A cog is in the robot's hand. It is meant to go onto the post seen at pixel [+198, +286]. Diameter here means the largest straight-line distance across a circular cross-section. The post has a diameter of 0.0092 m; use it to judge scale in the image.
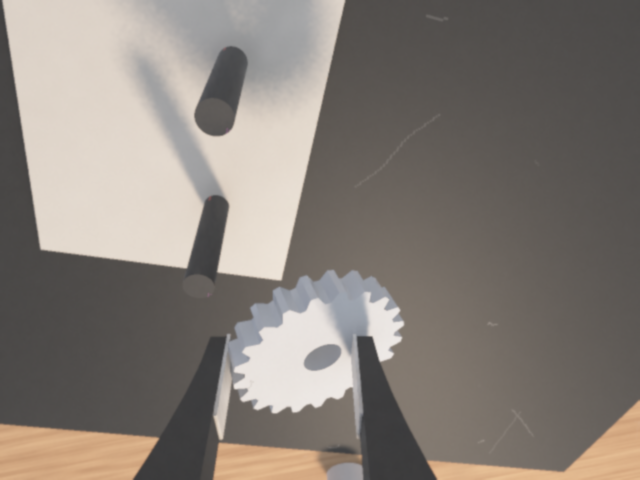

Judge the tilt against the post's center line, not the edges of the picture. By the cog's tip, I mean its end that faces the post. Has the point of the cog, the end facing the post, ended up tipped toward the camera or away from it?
Toward the camera

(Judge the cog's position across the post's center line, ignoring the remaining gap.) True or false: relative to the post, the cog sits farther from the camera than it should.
True

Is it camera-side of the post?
No.

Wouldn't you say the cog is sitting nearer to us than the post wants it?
No

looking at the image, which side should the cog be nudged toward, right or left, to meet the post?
left

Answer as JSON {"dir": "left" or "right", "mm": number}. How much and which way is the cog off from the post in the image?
{"dir": "right", "mm": 33.0}

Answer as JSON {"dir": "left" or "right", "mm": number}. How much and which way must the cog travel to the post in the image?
{"dir": "left", "mm": 33.0}

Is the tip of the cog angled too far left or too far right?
Too far left
